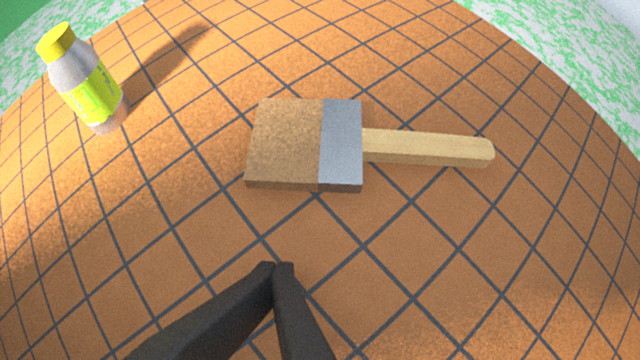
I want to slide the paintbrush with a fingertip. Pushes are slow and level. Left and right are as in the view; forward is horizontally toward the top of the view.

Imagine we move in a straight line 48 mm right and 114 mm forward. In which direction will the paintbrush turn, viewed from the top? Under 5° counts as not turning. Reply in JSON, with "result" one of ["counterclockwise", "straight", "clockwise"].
{"result": "clockwise"}

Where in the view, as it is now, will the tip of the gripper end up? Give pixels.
[354, 110]
